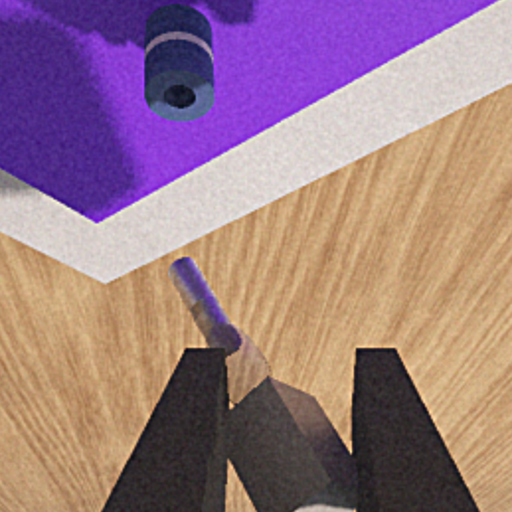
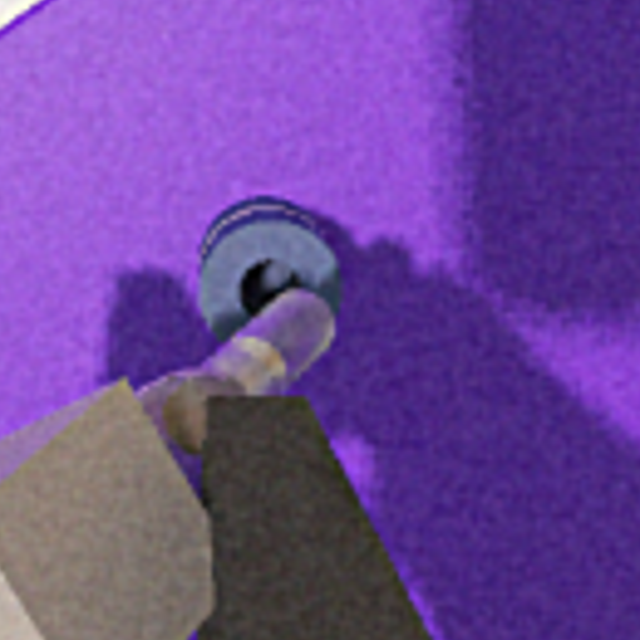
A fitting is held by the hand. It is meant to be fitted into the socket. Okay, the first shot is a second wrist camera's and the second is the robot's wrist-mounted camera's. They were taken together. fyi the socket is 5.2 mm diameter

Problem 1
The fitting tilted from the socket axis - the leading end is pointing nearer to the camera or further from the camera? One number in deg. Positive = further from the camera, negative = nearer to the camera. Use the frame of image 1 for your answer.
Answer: 13
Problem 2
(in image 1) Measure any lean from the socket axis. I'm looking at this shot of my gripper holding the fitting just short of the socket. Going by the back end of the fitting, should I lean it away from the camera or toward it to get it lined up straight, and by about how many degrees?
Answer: Away from the camera, 13°
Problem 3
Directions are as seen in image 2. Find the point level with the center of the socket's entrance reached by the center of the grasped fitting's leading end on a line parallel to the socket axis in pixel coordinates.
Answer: (280, 245)
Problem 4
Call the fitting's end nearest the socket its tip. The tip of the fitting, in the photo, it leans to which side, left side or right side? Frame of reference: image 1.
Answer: left
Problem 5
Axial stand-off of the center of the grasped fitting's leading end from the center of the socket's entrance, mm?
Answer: 30 mm
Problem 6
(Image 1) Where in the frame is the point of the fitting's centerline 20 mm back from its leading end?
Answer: (238, 364)
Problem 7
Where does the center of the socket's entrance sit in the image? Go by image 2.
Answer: (270, 291)
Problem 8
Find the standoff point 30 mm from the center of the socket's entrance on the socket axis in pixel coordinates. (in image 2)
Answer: (289, 377)
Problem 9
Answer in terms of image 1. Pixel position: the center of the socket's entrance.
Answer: (179, 96)
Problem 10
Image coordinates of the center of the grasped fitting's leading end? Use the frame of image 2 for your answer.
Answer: (302, 322)
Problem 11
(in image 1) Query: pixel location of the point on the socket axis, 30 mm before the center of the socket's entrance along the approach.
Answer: (182, 253)
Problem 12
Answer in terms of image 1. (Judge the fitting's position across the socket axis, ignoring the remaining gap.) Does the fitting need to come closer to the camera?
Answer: Yes.
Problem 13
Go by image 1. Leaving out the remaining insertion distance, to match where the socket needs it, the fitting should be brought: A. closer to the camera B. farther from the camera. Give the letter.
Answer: A
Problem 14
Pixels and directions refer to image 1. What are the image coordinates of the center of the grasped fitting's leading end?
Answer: (181, 267)
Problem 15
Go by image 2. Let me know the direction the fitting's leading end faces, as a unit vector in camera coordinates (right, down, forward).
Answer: [0.46, -0.38, 0.80]
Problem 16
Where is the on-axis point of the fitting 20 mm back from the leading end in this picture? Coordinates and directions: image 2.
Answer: (174, 446)
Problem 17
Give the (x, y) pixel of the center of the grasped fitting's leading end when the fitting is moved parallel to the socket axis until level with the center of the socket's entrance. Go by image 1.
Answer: (178, 113)
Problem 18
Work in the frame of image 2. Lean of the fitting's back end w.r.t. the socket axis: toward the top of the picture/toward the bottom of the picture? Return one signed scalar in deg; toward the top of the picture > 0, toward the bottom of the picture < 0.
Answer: -10
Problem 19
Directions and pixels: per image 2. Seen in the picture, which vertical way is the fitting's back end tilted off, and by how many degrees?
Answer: Down, 10°
